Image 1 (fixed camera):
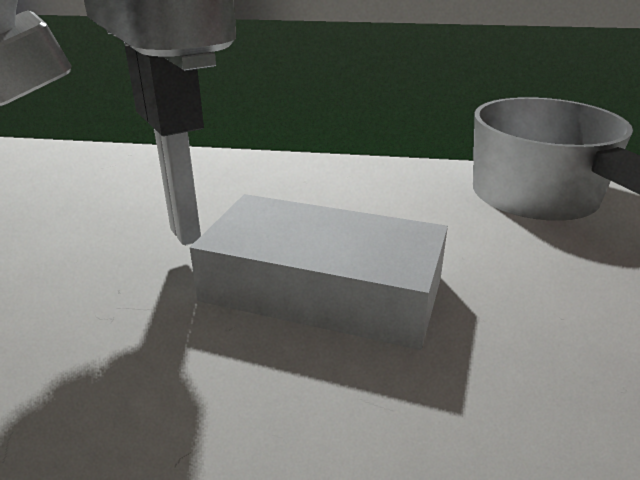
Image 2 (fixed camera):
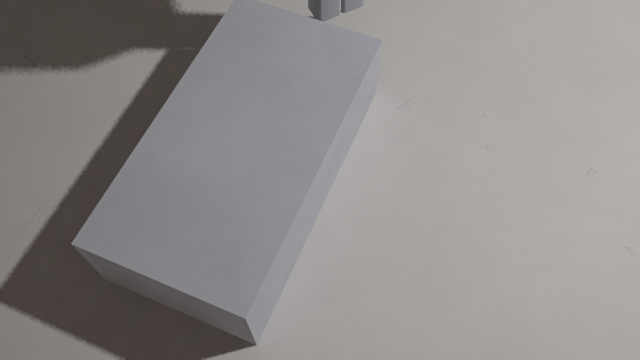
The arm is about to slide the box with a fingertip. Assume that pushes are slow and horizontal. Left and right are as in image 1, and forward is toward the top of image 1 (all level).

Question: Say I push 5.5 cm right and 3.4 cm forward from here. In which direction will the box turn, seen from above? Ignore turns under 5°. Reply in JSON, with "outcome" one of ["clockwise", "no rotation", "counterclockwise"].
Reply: {"outcome": "clockwise"}
